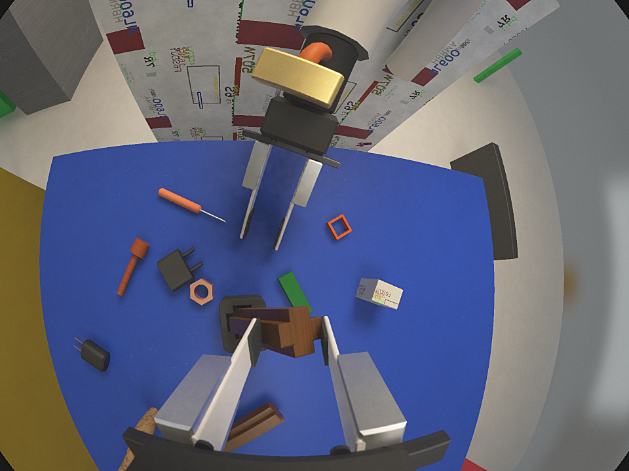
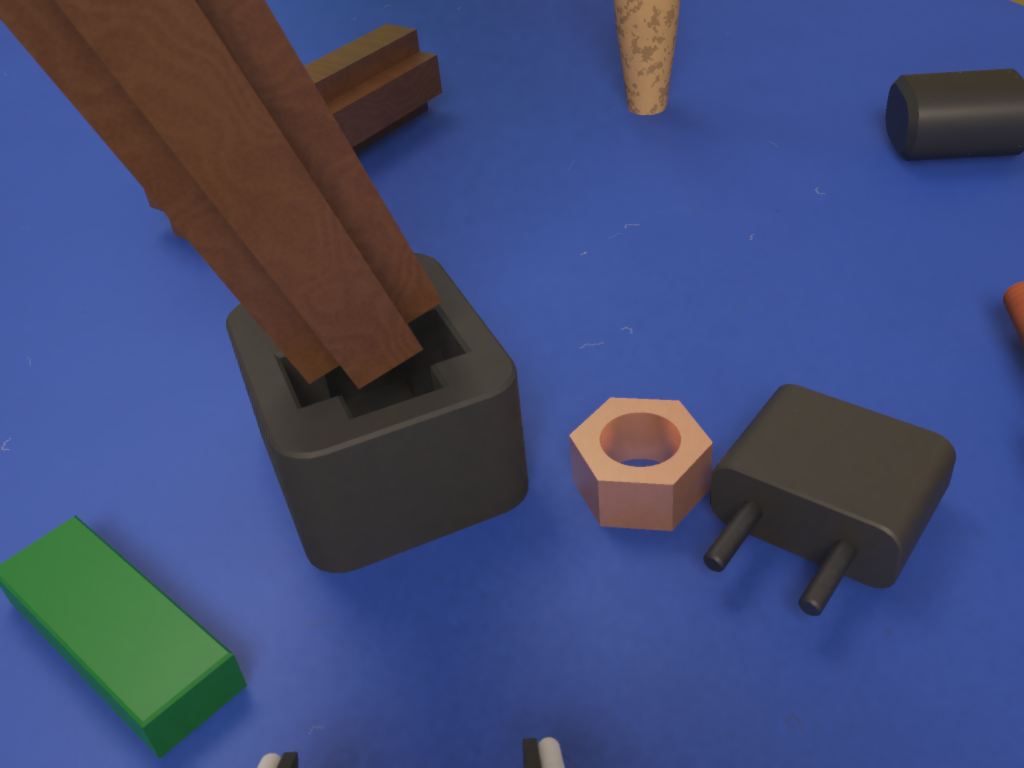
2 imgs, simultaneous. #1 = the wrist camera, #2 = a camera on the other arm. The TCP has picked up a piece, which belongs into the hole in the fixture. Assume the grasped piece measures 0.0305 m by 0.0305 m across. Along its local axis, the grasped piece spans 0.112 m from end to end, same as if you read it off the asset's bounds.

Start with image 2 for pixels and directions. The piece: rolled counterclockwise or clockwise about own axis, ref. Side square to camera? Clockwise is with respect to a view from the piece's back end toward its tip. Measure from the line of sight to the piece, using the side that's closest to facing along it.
Clockwise

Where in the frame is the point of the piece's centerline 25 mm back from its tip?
(308, 242)

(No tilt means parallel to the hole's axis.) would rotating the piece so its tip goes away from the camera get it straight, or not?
no

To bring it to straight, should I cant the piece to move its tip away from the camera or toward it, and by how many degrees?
Tip toward the camera, 12°

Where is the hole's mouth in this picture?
(371, 352)

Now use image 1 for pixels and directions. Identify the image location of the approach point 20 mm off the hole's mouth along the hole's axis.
(243, 326)

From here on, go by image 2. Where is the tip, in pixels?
(366, 323)

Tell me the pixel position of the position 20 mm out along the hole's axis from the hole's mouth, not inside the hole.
(353, 270)

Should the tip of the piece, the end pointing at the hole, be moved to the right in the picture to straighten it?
No

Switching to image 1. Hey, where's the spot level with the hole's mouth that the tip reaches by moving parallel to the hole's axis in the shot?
(243, 321)

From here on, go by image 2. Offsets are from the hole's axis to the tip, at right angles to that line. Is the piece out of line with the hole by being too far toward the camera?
Yes

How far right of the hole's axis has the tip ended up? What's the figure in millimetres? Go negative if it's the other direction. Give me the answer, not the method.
0.1

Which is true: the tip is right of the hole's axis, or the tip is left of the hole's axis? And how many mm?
0.1 mm right

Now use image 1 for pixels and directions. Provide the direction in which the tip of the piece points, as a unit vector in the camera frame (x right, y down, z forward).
[-0.57, 0.27, 0.77]

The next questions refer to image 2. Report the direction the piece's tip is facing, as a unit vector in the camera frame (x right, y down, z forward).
[0.30, 0.55, 0.78]

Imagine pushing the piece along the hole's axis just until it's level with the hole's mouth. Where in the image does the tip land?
(372, 354)

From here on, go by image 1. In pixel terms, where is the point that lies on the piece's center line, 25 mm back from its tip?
(252, 324)

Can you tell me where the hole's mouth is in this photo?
(243, 322)

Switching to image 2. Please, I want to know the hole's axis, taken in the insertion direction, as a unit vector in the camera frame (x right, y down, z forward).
[0.08, 0.78, 0.62]

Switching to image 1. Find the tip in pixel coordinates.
(243, 323)

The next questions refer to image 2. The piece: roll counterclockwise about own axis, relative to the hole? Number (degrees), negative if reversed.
0
